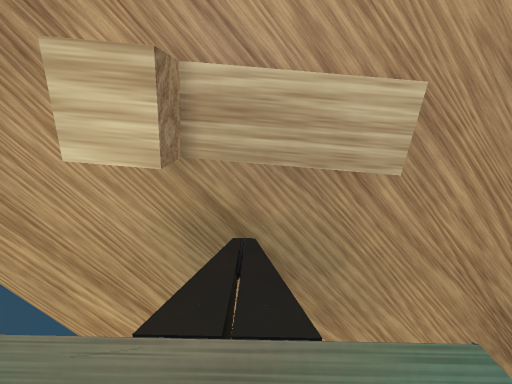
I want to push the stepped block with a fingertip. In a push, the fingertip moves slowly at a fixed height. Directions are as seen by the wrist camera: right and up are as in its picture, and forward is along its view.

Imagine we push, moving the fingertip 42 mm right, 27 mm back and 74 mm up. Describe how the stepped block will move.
It slides, and turns counterclockwise by about 25° (seen from above).
